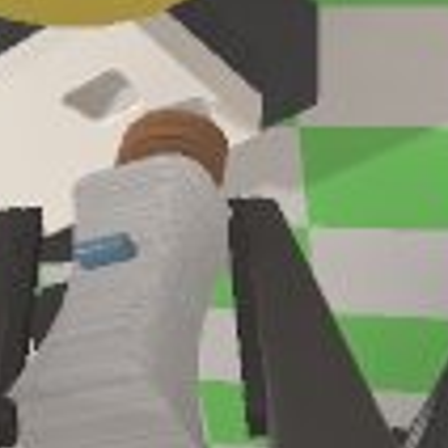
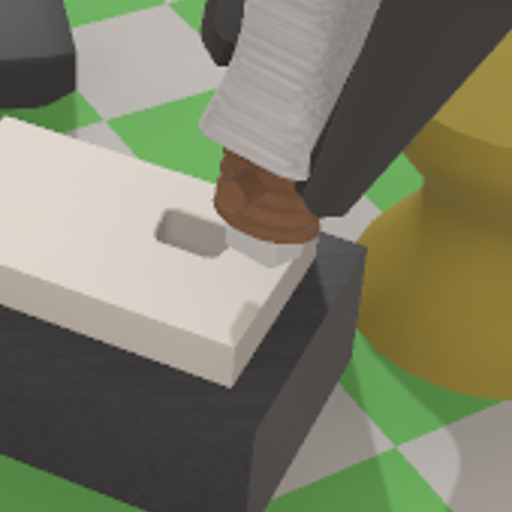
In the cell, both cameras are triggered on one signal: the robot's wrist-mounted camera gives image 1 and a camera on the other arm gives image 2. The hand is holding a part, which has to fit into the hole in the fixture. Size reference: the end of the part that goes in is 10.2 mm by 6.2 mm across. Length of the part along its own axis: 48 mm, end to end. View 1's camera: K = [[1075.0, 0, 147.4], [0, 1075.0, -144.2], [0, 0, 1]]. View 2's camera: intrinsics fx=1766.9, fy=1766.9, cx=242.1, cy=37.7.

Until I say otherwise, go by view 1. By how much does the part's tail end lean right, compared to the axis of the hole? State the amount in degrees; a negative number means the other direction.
-4
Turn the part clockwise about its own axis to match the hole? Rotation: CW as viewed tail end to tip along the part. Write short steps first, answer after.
Across its tip, its midline runs from [151, 128] to [210, 111]
Matched to the hole, that would run from [156, 133] to [206, 105]
So it's rolled about 13° clockwise
Final answer: no
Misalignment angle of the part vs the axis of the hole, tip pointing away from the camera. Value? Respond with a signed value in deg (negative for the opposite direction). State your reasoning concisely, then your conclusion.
Tip at [181, 119]
30 mm back along its center line: [138, 294]
If it were straight, that would be at [151, 317]
The difference has a component of 17.4 px closer to the camera
At about 4.81 px/mm, that's 17.4 / 4.81 = 3.6 mm
Its tail end leans asin(3.6 / 30) = 7° that way, so its tip points farther from the camera
Final answer: 7
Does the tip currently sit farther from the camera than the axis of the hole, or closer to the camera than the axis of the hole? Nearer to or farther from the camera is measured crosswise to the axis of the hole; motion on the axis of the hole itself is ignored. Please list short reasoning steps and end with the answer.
View 1: tip at [181, 119], hole at [104, 99]
View 2: tip at [259, 248], hole at [194, 233]
Let g be the gap along the axis, d the offset away from view 1's camera, and s the offset to the right in view 1
s ≈ 11.4 mm
In view 1 it looks 0.3 mm out along the axis: 0.76 g + 0.65 d - 0.03 s = 0.3
In view 2 it looks 8.8 mm across the axis (right is positive): -0.96 d + 0.3 s = 8.8
Solving: g = 5.6 mm, d = -5.6 mm
Final answer: closer
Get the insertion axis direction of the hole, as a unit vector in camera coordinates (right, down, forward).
[0.14, -0.58, 0.80]
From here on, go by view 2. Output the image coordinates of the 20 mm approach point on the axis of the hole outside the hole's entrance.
[203, 117]
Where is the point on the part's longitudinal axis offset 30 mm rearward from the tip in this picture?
[300, 52]
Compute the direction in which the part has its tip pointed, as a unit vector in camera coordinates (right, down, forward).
[-0.17, 0.88, 0.45]
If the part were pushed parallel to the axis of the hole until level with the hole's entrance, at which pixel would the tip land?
[256, 280]
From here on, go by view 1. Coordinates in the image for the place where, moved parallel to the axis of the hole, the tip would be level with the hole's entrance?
[185, 88]
